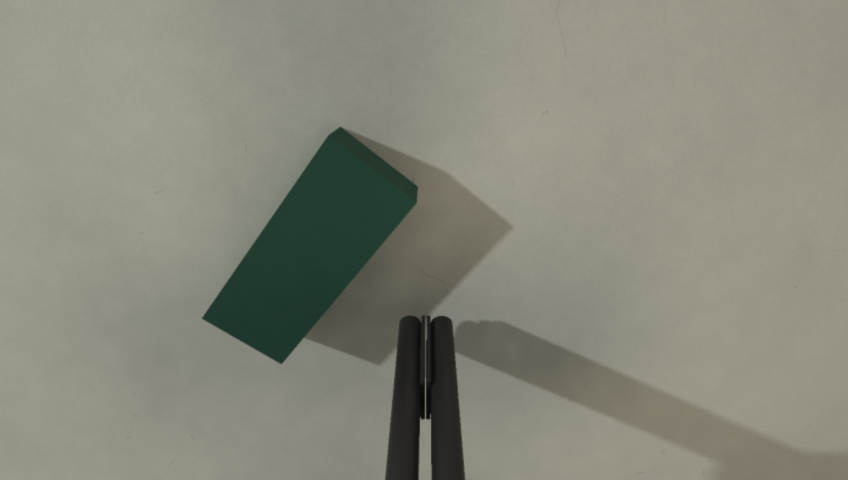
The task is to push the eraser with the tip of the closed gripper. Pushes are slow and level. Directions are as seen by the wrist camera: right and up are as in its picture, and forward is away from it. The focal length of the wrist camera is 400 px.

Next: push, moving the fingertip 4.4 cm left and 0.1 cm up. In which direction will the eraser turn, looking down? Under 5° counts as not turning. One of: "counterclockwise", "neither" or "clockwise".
clockwise

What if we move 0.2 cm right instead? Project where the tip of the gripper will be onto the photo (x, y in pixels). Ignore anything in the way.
(433, 333)
